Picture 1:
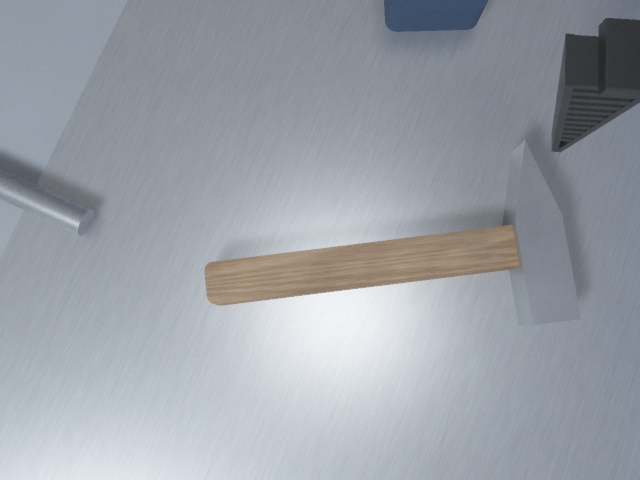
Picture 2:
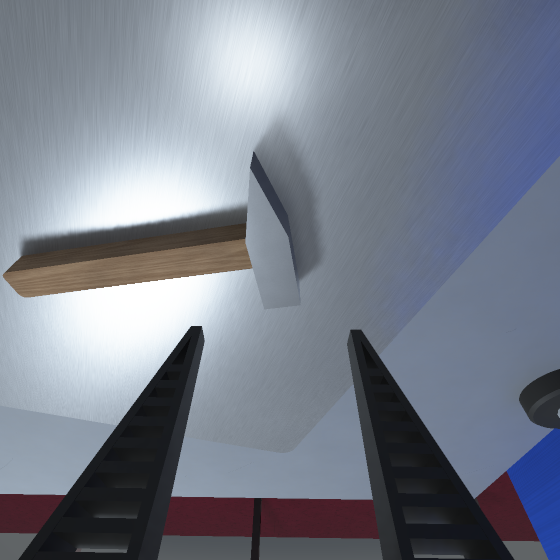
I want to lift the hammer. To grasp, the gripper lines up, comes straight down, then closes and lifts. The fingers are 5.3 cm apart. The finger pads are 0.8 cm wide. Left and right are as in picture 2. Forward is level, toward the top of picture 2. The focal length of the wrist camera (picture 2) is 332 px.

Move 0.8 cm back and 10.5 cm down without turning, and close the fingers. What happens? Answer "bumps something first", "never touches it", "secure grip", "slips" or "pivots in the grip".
secure grip

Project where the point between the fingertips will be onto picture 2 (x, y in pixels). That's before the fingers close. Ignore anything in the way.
(279, 214)
